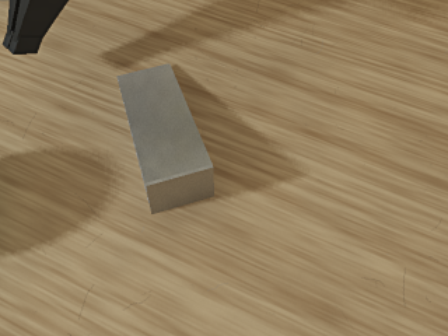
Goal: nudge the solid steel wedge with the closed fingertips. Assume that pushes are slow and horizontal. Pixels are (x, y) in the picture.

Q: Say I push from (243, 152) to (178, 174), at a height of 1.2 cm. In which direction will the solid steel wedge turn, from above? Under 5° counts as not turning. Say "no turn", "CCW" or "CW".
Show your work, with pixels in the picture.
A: In the picture, it goes mostly left.
The center of mass is at (166, 141).
The push's line passes below the center of mass.
Pushing left, below the center of mass, turns it clockwise.
Answer: CW
